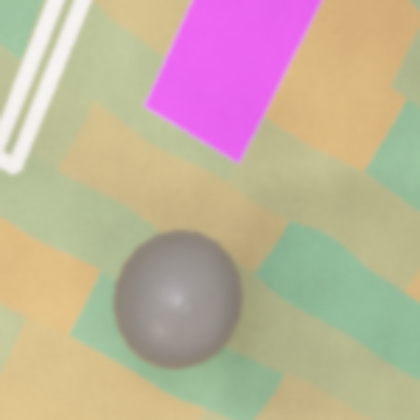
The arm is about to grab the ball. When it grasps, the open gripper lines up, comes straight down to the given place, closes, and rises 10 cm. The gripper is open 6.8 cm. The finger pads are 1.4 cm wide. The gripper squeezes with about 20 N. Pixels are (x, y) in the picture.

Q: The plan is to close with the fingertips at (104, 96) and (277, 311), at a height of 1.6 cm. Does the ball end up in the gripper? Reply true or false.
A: false
